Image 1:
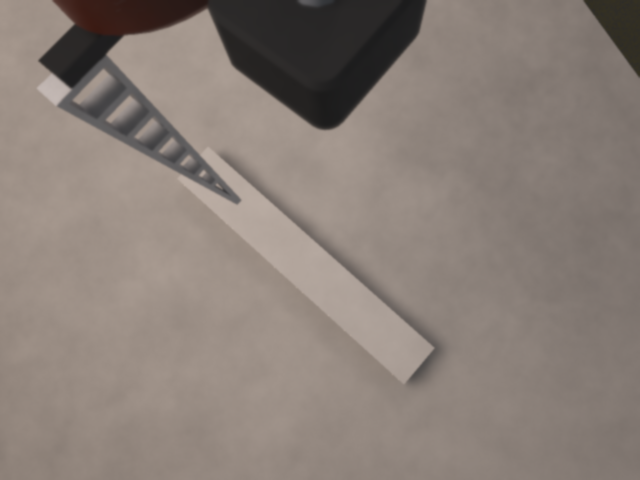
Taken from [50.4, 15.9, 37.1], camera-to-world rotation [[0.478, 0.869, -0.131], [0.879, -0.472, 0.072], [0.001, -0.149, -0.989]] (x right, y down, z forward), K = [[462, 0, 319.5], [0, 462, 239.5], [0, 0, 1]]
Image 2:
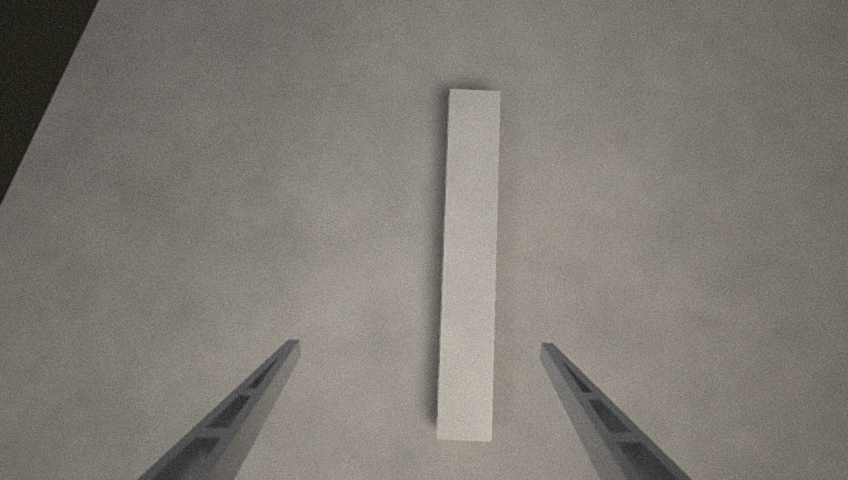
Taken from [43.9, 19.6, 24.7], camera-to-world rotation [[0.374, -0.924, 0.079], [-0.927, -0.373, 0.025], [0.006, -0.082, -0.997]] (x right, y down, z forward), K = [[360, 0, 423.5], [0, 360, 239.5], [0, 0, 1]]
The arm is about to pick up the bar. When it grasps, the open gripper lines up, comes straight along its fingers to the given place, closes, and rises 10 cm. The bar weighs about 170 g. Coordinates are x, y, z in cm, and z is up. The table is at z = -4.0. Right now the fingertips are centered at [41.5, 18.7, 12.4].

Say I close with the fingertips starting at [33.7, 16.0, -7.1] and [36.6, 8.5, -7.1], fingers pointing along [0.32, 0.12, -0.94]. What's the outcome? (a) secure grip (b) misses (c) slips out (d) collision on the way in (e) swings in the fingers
d
